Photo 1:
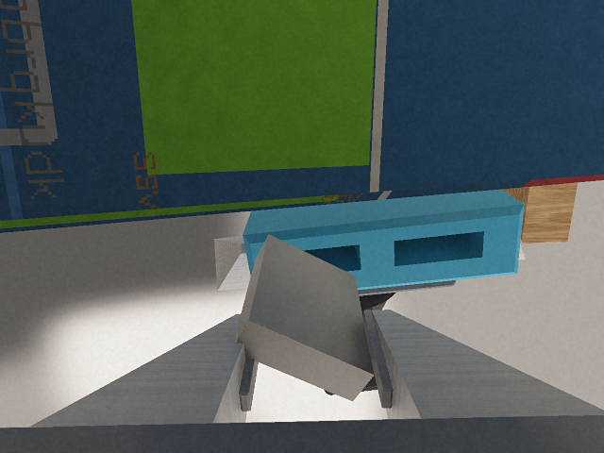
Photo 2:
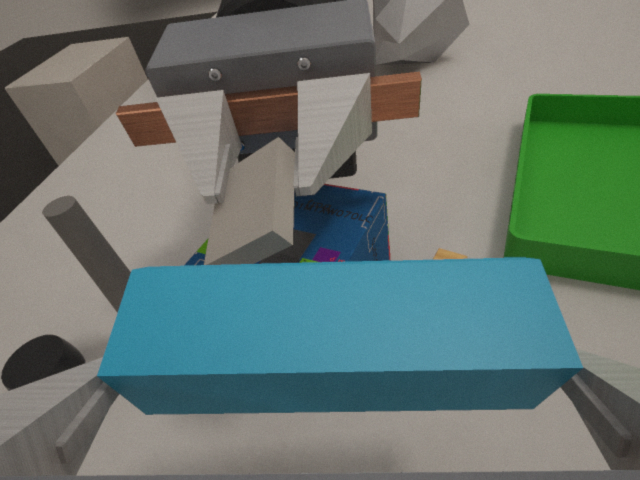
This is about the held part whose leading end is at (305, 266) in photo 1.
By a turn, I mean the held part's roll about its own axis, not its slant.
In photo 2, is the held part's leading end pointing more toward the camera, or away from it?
Toward
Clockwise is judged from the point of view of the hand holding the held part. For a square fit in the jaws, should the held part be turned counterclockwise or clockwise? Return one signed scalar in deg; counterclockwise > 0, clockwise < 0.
+30
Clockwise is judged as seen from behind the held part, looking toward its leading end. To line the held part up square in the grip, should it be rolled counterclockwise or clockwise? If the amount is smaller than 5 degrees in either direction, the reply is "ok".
Counterclockwise
